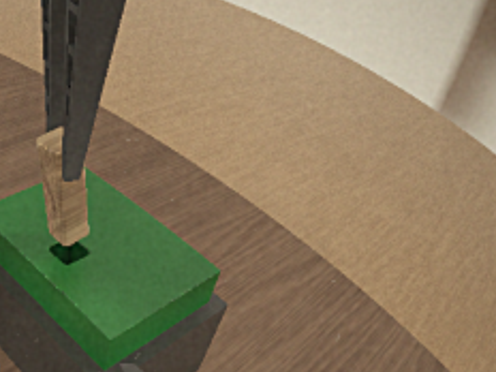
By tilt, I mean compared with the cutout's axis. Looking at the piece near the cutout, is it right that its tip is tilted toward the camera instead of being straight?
No

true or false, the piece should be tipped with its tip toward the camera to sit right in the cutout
true

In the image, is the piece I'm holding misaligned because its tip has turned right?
Yes

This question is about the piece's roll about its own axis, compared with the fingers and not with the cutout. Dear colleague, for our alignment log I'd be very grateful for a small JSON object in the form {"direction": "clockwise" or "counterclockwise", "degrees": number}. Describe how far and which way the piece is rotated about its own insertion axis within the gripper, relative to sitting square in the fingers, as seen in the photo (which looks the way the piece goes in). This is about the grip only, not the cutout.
{"direction": "counterclockwise", "degrees": 18}

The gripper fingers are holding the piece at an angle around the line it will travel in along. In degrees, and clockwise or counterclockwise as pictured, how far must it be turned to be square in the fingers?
18 degrees, clockwise
